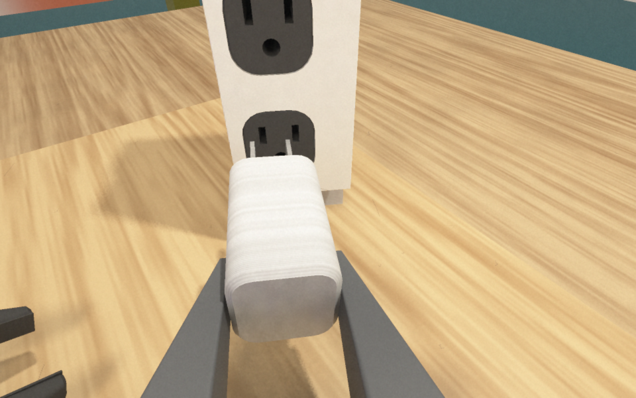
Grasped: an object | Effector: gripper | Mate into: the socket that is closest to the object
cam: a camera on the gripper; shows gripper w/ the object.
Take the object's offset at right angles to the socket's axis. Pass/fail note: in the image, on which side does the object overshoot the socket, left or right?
Left

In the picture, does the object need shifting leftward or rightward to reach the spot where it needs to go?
It needs shifting rightward.

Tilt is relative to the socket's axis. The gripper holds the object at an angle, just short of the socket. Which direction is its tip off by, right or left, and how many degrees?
Left, 2 degrees

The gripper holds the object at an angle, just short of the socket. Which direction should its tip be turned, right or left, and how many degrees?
Right, 2 degrees

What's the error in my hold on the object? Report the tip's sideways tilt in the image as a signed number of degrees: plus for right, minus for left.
-2°
